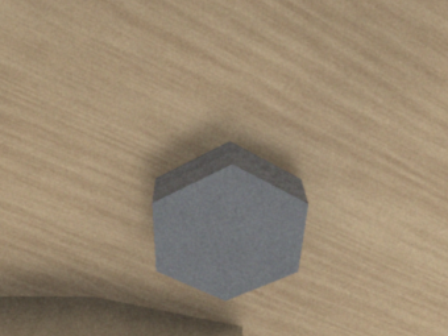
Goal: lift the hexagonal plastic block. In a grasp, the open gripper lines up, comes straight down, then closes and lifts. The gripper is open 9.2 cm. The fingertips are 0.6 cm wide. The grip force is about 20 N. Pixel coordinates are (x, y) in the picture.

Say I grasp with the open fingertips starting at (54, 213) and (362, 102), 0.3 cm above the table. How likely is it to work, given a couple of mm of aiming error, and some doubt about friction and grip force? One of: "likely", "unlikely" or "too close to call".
too close to call
